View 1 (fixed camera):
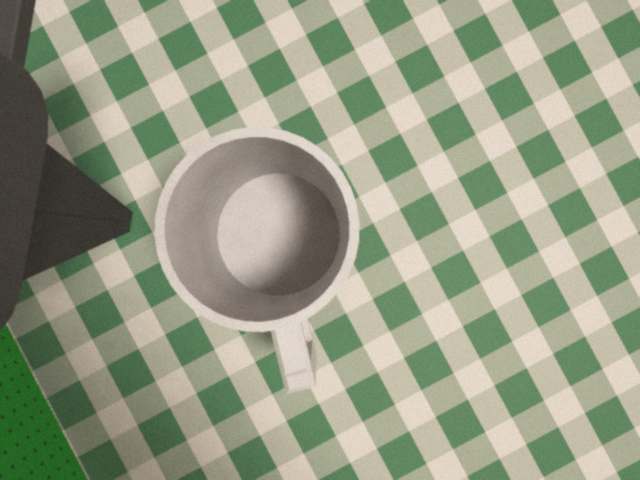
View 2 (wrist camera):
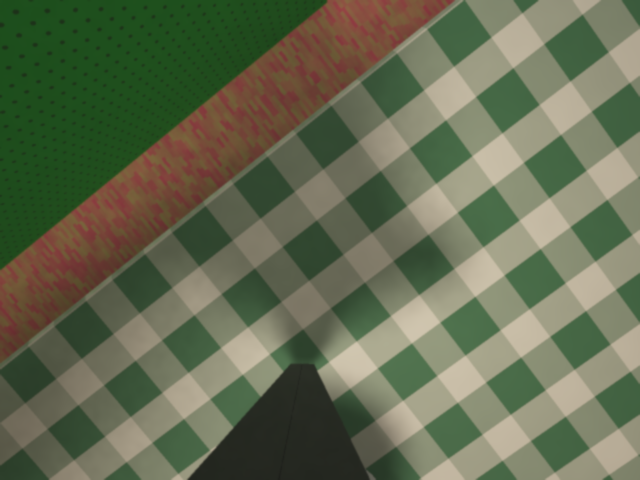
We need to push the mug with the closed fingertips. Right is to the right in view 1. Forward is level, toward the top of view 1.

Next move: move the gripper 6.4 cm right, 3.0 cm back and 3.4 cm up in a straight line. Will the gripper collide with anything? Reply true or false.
true
